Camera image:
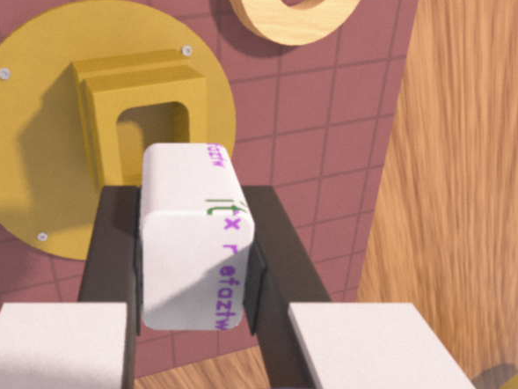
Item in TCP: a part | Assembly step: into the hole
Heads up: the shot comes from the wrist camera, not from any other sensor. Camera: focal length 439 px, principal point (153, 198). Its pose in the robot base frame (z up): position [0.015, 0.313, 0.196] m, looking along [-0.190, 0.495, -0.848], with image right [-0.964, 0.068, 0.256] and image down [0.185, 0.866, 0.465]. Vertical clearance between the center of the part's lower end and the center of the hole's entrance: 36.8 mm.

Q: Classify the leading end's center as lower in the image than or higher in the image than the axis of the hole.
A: Higher
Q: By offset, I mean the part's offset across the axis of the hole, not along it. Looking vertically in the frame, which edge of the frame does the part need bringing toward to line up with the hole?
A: The bottom edge
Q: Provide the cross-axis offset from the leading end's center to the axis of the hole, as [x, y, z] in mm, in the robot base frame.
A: [-1.3, 1.7, 0.0]
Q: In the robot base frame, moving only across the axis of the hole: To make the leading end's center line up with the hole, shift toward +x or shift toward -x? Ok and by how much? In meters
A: 0.0013 m -x
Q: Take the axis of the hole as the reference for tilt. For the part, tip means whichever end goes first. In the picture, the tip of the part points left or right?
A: right
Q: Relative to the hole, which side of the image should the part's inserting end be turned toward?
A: Left
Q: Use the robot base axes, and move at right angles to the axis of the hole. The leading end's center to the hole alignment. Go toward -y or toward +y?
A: +y
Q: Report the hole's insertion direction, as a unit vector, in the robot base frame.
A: [0.00, 0.00, -1.00]
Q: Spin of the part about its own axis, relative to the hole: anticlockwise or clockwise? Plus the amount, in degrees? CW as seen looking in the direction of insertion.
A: 4° clockwise
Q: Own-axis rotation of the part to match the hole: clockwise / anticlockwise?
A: Anticlockwise
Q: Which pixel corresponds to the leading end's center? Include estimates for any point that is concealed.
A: (183, 195)
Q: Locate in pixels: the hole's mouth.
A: (155, 152)
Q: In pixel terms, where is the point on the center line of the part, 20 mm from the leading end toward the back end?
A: (188, 232)
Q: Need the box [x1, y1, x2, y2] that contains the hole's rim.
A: [114, 98, 191, 201]
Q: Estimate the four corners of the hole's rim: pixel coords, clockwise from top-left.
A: (114, 110), (188, 98), (191, 189), (124, 201)
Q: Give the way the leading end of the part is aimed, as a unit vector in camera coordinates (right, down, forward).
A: [0.00, -0.48, 0.88]
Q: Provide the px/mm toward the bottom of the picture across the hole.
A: 2.5
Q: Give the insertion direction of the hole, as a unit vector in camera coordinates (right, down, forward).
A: [-0.26, -0.46, 0.85]
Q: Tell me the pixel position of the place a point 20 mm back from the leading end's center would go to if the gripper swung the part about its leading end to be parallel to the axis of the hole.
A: (208, 231)
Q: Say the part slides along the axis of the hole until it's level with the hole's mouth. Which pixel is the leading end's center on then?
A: (151, 148)
